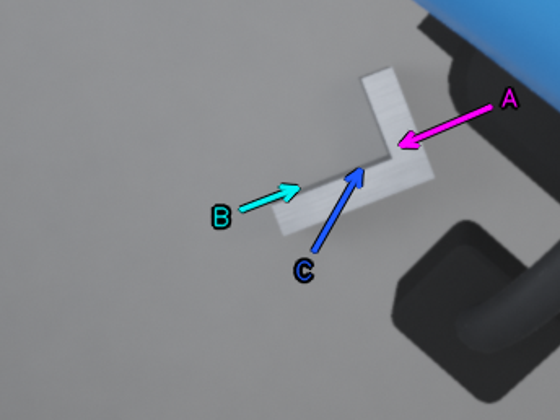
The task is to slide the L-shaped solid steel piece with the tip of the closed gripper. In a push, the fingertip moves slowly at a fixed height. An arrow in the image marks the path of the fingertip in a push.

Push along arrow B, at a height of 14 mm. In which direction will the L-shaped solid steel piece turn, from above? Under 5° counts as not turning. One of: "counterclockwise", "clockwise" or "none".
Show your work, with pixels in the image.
The push goes from [241, 209] to [296, 188].
In the image, it goes mostly right.
The center of mass is at [364, 162].
The push's line passes through the center of mass.
Pushing right, through the center of mass, slides it with almost no turn.
Answer: none
